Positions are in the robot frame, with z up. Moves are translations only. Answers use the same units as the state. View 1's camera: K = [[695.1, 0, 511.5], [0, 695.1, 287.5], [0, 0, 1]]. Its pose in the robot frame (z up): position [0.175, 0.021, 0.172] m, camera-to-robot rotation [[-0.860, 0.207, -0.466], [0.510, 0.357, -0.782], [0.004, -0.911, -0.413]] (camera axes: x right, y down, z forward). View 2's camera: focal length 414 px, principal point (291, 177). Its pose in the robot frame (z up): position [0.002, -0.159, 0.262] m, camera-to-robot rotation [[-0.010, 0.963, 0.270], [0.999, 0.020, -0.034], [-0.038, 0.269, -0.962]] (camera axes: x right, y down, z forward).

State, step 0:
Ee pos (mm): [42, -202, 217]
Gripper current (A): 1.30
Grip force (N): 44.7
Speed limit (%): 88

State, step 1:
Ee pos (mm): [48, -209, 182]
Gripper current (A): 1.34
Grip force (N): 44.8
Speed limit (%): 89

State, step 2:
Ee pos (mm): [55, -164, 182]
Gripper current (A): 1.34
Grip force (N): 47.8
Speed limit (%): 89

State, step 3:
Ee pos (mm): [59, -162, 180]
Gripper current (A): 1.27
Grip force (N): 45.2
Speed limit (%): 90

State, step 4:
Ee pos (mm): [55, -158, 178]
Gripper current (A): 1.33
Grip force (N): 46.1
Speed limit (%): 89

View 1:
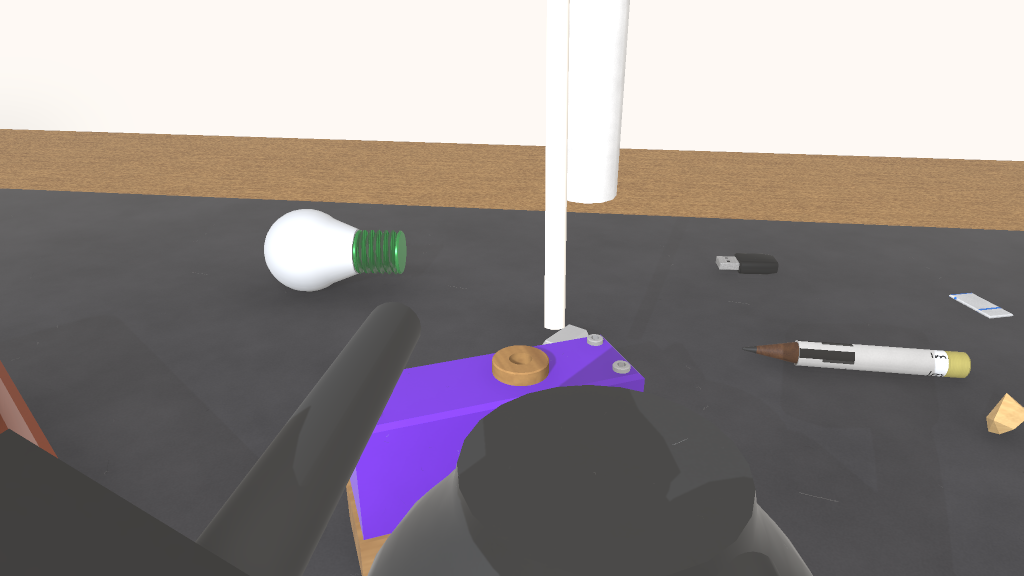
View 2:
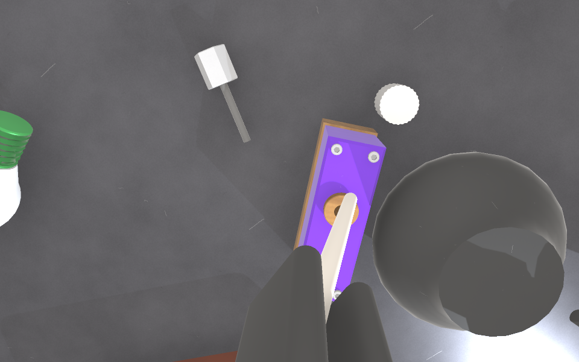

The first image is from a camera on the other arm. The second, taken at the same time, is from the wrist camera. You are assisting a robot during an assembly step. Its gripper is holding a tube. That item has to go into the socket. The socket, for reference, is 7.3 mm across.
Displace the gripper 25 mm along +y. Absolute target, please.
[55, -133, 178]
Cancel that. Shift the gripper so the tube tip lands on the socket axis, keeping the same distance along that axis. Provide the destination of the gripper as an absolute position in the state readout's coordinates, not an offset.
[65, -161, 178]
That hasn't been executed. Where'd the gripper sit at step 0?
[42, -202, 217]
